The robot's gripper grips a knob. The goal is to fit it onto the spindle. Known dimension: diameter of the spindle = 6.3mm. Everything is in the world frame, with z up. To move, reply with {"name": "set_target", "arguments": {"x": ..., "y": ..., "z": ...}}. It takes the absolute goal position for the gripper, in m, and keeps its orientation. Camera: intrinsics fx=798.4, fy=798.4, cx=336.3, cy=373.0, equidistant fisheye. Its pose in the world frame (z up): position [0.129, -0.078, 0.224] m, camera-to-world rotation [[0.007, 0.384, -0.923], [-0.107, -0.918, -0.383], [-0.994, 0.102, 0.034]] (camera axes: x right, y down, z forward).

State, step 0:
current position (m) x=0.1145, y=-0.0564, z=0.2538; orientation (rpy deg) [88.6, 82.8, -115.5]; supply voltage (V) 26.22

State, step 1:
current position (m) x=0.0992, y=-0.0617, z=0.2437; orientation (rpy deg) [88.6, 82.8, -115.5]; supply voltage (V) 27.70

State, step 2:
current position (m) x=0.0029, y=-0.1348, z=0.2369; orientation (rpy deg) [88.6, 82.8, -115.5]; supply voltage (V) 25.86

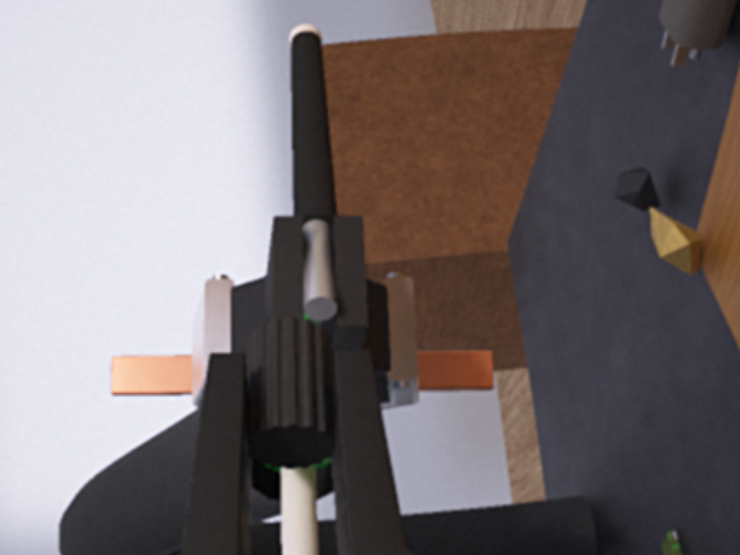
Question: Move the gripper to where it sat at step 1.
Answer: {"name": "set_target", "arguments": {"x": 0.0992, "y": -0.0617, "z": 0.2437}}
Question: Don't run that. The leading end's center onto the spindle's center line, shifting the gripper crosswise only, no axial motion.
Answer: {"name": "set_target", "arguments": {"x": 0.0015, "y": -0.1377, "z": 0.2312}}
